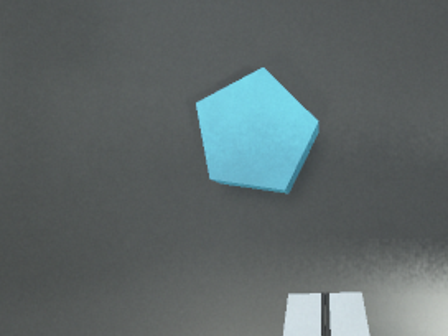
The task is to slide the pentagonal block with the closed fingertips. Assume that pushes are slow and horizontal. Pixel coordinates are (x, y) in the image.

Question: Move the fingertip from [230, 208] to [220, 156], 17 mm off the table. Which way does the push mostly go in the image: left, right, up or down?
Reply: up

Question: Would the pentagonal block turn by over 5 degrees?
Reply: Yes
